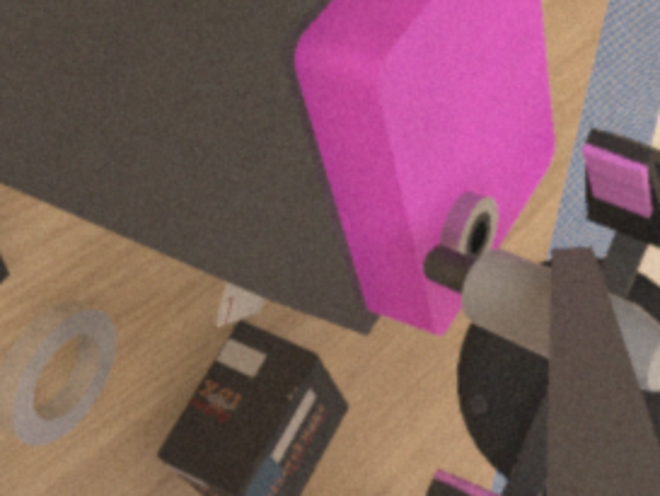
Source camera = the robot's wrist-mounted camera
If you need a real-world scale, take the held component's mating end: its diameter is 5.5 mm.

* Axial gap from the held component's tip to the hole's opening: 8.0 mm
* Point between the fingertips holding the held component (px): [574, 307]
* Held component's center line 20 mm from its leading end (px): [538, 307]

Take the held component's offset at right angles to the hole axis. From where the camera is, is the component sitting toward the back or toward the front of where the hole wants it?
front

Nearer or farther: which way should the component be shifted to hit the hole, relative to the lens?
Farther
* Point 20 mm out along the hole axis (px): [583, 271]
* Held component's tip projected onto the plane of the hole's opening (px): [385, 245]
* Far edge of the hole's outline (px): [484, 239]

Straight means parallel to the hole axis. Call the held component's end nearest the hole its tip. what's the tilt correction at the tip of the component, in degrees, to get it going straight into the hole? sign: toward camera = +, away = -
+15°

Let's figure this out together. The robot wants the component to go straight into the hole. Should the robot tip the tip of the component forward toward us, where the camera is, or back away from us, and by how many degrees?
Forward toward us, 15 degrees.
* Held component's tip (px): [432, 260]
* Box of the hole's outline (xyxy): [470, 220, 486, 254]
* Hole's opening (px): [478, 237]
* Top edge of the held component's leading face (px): [437, 248]
